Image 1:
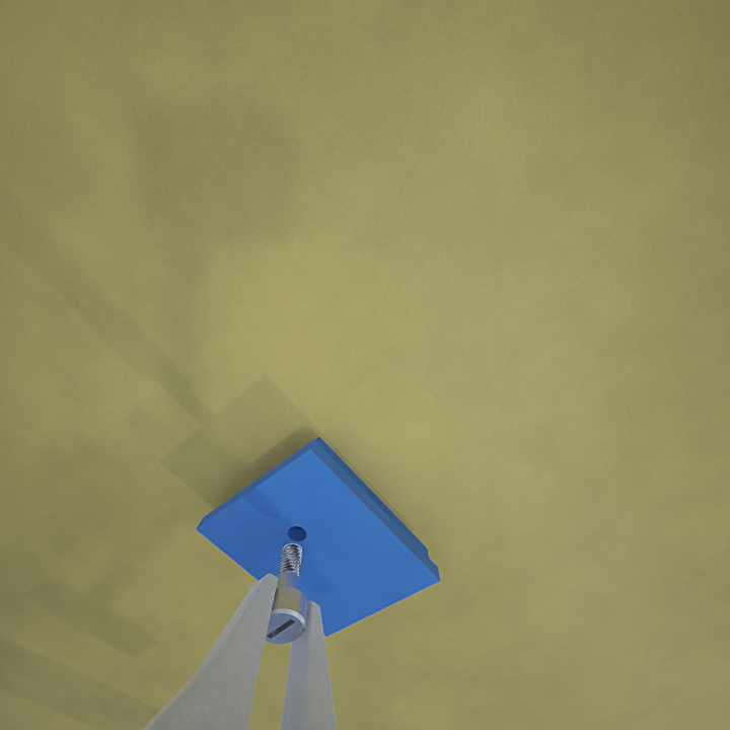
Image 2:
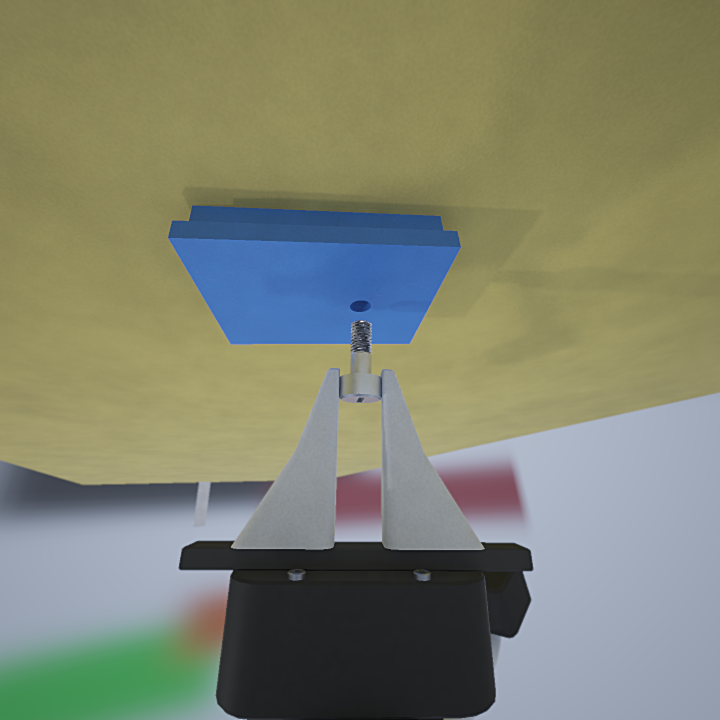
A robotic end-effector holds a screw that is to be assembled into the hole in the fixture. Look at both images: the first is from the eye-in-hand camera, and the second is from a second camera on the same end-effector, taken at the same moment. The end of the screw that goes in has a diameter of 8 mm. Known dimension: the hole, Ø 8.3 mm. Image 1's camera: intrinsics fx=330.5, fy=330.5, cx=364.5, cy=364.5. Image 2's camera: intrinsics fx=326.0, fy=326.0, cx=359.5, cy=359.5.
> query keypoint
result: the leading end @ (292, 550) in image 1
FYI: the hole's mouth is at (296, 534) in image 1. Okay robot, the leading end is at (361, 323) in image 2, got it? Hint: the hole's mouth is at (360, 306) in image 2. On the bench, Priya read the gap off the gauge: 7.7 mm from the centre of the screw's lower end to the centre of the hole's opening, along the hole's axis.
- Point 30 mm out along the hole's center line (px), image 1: (275, 608)
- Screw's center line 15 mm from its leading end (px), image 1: (287, 586)
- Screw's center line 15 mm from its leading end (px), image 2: (360, 361)
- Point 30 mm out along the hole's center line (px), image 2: (364, 379)
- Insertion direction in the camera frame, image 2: [-0.05, -0.92, 0.40]
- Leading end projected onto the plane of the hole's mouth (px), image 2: (360, 306)
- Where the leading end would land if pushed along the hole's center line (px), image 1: (297, 534)
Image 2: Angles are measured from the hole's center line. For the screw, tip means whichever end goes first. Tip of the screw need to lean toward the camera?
No
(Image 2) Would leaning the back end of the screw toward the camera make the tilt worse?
No
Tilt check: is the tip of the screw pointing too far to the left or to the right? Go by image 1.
left
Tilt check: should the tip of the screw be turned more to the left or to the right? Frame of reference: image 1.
right
